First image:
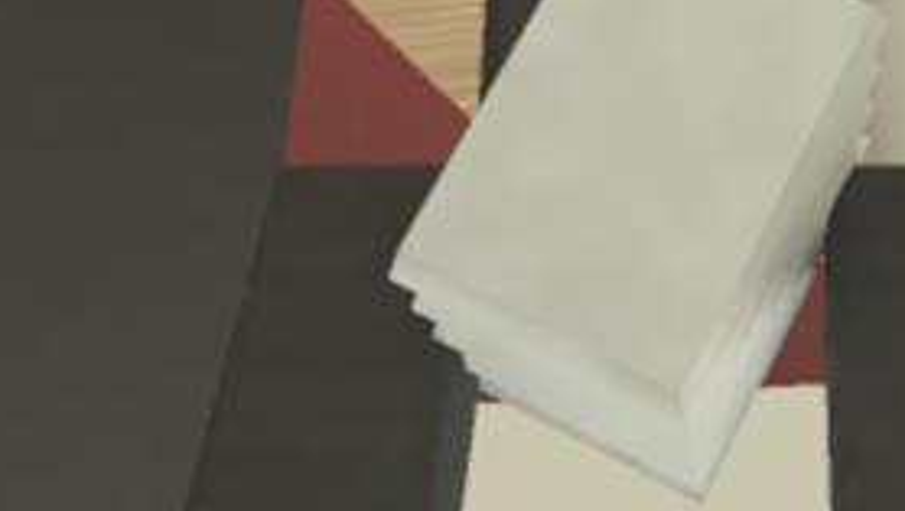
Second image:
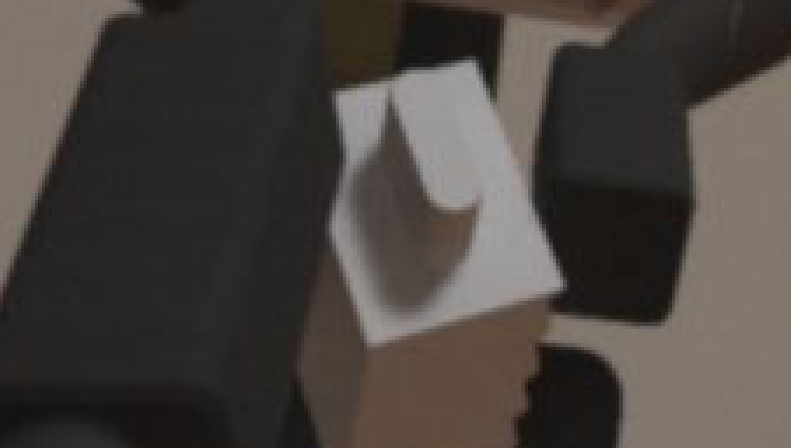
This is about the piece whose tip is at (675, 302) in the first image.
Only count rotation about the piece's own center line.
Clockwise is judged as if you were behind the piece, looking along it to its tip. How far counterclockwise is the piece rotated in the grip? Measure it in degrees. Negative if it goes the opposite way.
-26
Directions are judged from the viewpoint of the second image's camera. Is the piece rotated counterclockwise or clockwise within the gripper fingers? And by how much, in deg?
counterclockwise, 26 deg
